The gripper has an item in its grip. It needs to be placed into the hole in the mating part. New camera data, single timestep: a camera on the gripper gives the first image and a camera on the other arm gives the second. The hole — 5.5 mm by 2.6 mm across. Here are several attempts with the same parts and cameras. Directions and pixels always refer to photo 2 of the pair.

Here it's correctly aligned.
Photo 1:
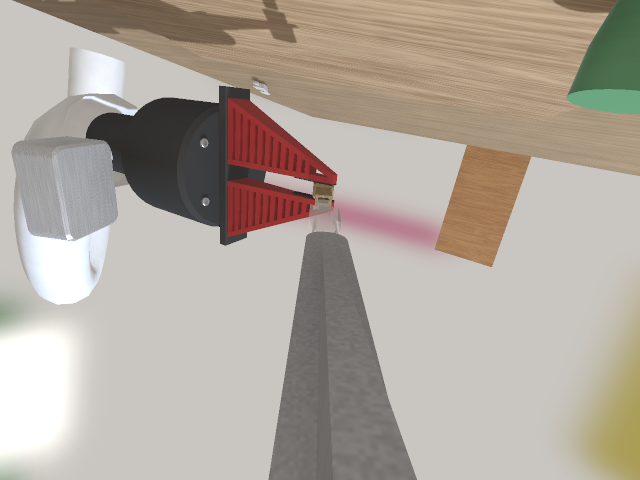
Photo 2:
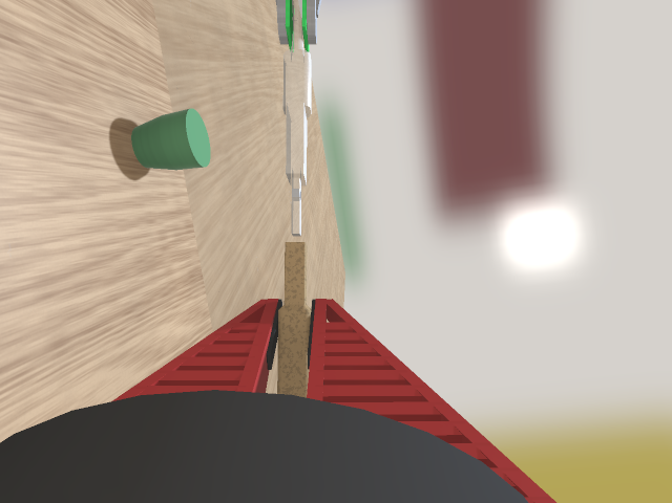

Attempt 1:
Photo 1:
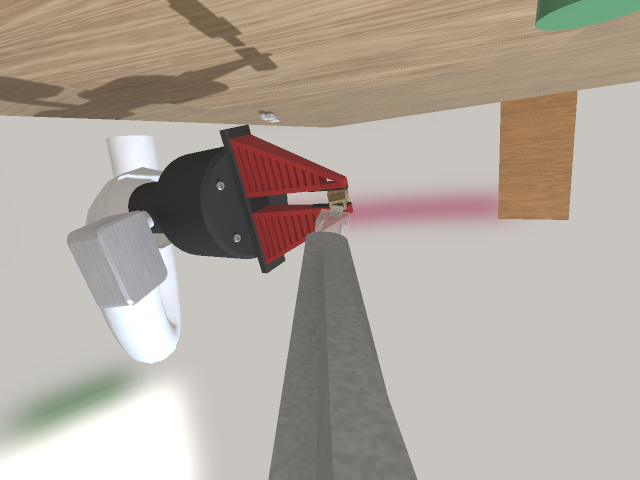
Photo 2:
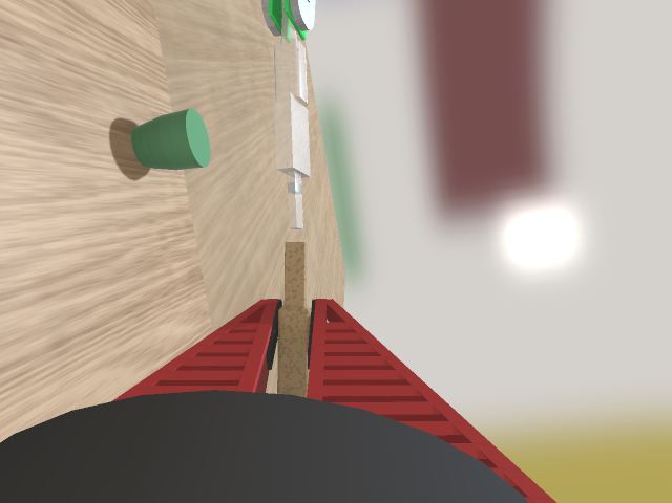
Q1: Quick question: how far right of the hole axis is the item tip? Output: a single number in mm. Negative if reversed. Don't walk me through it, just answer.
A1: 0.0
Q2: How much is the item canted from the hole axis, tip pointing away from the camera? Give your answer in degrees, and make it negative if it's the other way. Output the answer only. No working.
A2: 3

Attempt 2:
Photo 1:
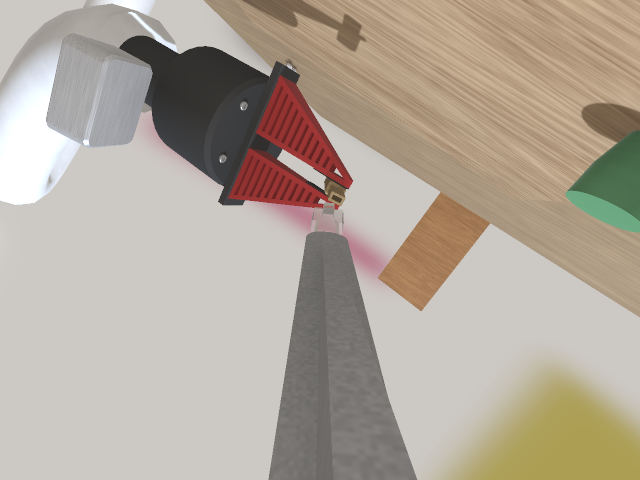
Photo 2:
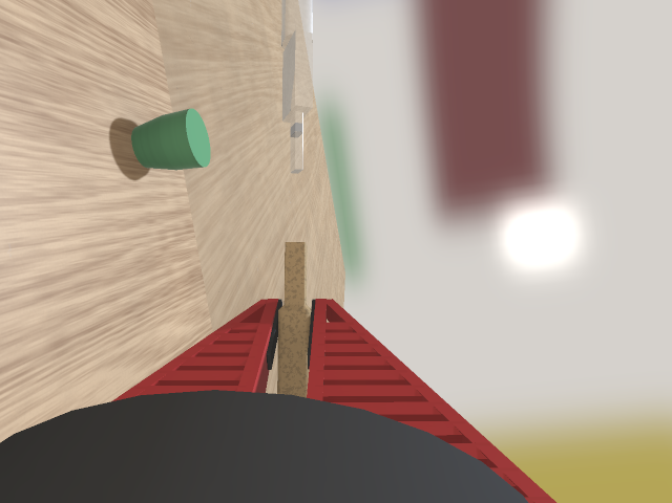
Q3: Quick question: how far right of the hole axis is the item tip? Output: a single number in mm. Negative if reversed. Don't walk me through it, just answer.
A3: 0.0
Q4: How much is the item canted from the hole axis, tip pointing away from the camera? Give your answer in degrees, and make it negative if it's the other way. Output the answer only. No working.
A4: 3

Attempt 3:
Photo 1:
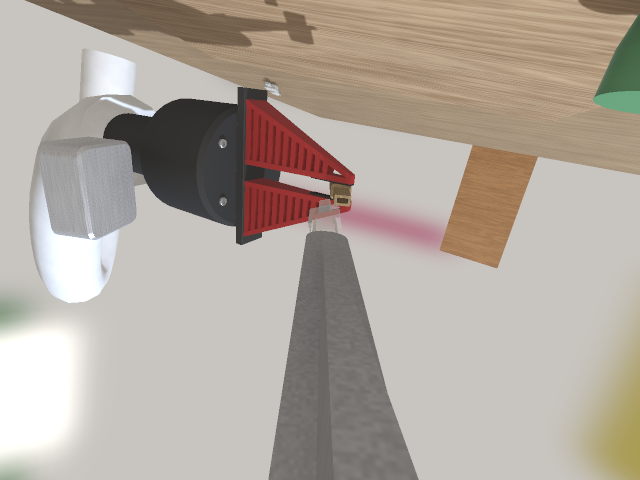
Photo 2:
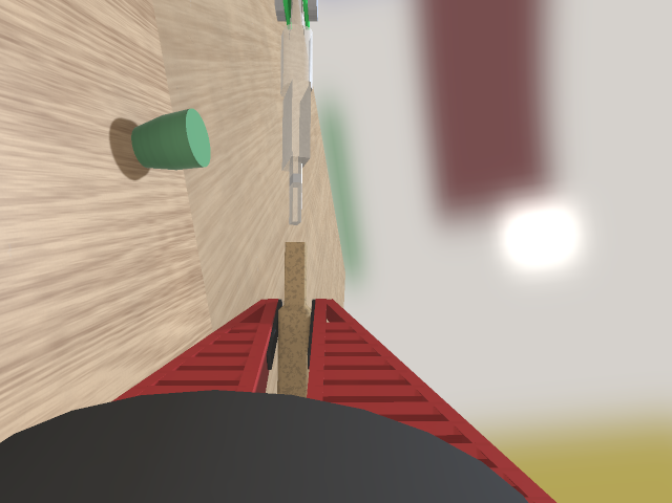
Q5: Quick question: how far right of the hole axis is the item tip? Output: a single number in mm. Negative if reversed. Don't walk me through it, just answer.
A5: -0.3
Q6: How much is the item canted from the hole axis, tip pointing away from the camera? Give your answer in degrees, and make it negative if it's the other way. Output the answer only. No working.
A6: 0

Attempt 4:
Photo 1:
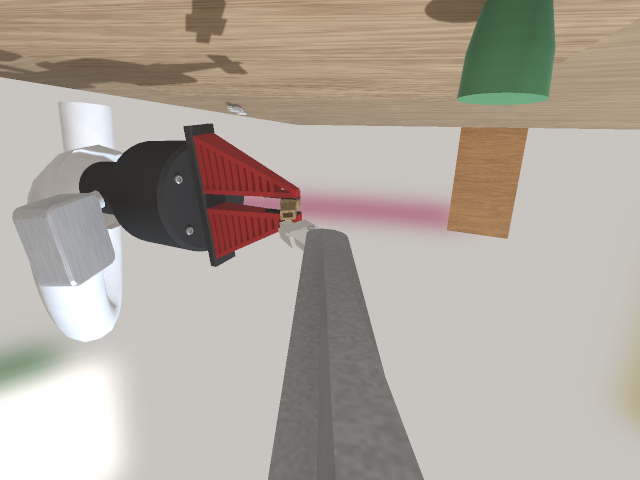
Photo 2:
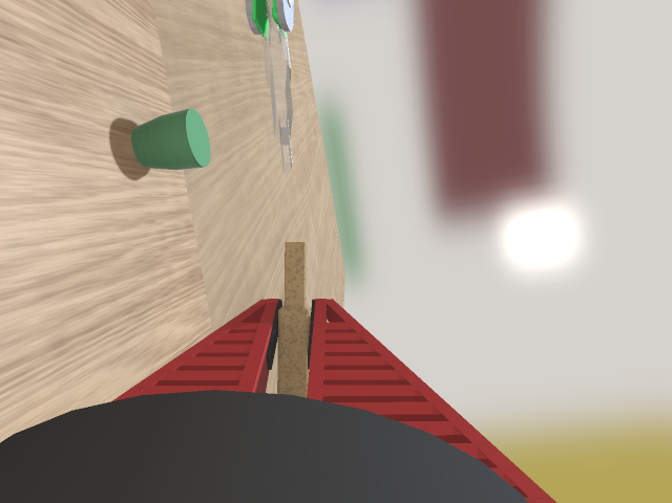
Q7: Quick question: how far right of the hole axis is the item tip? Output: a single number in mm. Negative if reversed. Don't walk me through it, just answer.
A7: -2.5
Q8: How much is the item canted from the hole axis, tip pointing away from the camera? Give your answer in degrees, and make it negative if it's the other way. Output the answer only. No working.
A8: -19
